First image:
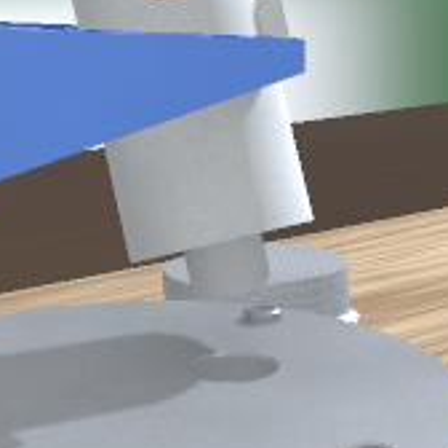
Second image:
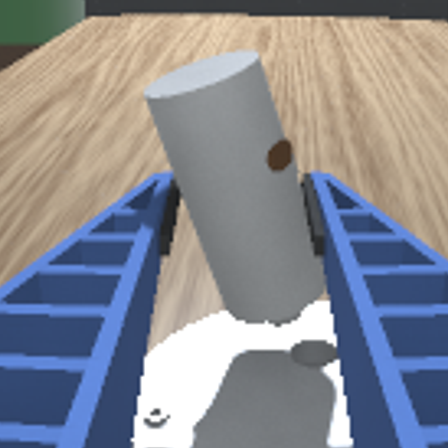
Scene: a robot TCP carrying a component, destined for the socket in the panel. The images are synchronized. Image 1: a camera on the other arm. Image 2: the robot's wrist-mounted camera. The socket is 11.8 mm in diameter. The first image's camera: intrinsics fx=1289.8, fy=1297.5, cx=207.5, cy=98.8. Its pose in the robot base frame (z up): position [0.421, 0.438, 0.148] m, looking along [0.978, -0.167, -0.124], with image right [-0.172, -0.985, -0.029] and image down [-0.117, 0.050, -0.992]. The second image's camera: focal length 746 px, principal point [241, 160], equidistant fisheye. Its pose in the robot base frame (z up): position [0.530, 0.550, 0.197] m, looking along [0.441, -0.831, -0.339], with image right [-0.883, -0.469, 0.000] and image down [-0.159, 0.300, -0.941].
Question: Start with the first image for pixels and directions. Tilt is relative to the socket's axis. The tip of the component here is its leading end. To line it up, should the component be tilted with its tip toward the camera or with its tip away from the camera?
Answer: Tilt it 14° with its tip away from the camera.

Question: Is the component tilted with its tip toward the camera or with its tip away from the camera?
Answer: It's tilted 14° with its tip toward the camera.

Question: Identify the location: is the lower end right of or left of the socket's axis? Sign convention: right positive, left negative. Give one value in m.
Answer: 0.0005

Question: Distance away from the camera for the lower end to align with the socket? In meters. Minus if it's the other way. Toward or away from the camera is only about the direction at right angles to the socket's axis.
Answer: -0.0094

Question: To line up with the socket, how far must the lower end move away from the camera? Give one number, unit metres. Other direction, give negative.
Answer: -0.0094

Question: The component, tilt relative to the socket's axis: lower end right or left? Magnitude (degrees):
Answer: Right, 12°

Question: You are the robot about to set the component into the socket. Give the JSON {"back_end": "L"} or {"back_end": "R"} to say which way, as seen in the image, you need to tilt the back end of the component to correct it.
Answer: {"back_end": "R"}

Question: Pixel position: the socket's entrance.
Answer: [232, 366]

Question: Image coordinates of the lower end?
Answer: [234, 294]

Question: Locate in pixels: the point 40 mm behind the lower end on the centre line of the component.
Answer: [170, 19]

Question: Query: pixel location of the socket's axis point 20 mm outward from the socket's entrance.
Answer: [228, 219]

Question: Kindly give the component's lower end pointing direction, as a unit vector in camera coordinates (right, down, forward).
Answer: [0.23, 0.97, -0.11]

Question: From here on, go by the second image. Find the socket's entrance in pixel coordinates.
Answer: [314, 352]

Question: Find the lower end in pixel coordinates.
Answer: [285, 315]

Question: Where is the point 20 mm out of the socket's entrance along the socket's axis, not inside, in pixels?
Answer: [318, 282]

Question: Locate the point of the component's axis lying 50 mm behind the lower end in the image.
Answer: [221, 133]

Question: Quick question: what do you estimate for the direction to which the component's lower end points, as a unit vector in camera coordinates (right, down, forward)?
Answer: [0.31, 0.89, 0.34]

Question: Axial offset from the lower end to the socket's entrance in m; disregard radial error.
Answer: 0.0073 m

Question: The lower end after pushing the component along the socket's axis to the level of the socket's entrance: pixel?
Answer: [284, 339]

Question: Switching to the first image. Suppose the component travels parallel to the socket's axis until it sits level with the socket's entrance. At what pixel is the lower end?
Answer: [235, 344]

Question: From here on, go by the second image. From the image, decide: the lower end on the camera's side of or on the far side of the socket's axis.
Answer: Far side

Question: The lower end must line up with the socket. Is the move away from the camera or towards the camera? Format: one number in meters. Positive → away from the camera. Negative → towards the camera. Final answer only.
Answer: -0.0056
